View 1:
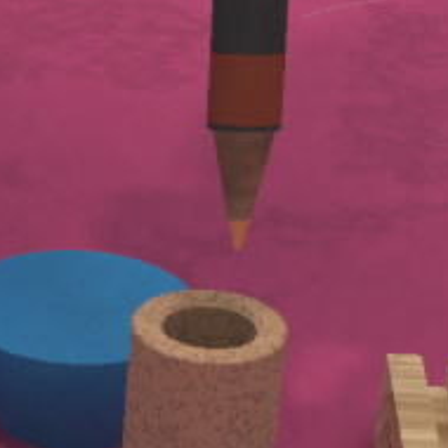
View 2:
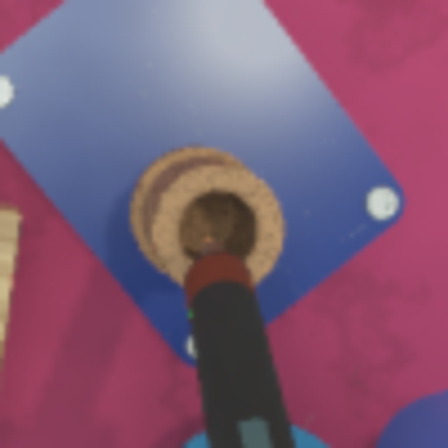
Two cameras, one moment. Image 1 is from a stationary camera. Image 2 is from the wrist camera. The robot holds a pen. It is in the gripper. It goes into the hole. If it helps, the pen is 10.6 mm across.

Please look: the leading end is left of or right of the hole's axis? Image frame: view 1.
Right
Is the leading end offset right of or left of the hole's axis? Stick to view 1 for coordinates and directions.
Right
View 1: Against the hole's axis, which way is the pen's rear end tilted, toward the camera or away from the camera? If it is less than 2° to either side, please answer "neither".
Away
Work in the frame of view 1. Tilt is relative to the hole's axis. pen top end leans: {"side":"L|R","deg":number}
{"side":"L","deg":3}
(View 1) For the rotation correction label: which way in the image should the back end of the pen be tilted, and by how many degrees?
Right, 3°
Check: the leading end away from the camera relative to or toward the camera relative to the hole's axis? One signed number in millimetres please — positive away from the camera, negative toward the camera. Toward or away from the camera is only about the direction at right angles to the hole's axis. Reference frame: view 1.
0.8
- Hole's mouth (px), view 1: (209, 323)
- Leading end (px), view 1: (237, 249)
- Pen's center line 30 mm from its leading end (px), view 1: (248, 33)
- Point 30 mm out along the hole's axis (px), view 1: (228, 131)
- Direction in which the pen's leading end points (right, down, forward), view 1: [-0.01, 0.95, 0.33]
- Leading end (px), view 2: (208, 238)
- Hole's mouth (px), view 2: (219, 231)
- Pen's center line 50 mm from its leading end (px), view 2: (239, 388)
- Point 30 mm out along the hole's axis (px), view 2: (240, 249)
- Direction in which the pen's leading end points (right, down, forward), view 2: [-0.07, -0.44, 0.89]
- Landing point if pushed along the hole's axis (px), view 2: (201, 232)
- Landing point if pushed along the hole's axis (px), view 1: (229, 323)
